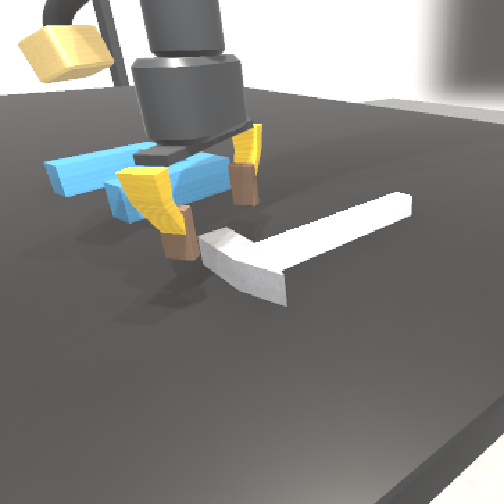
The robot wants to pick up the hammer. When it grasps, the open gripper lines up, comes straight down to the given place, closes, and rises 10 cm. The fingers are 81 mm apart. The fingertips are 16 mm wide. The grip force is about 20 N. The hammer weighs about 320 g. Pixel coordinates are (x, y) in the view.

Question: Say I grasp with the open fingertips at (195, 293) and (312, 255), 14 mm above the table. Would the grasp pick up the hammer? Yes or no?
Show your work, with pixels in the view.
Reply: Way in: clear.
The fingers overlap it by 9 mm from their tips.
Width at the pads: 20 mm
Once gripped, the pads press on it about 15° from head-on.
Weight: about 320 g
Center of mass: (252, 257), 28 mm horizontally from the middle of where it's gripped
The pads can hold that.
Answer: Yes
